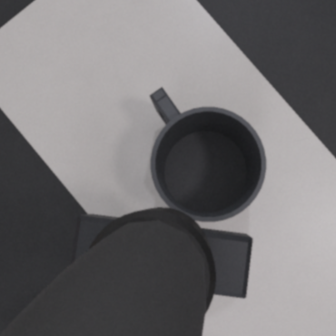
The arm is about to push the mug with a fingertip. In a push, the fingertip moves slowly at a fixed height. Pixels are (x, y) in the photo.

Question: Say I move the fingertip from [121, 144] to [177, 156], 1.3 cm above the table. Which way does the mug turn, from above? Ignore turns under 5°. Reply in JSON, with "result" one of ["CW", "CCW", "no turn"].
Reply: {"result": "no turn"}
